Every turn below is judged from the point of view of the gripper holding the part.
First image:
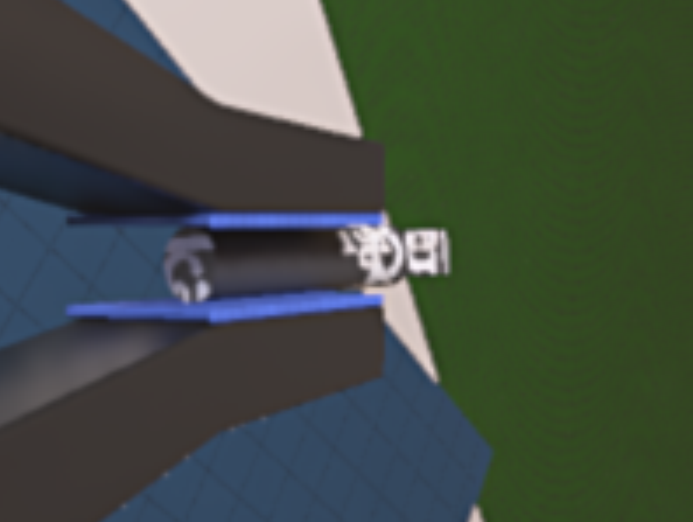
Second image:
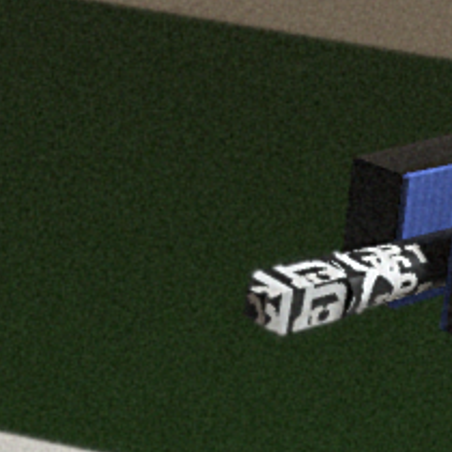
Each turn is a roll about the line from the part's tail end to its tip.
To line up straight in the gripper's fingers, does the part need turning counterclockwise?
No

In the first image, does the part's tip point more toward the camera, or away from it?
Away
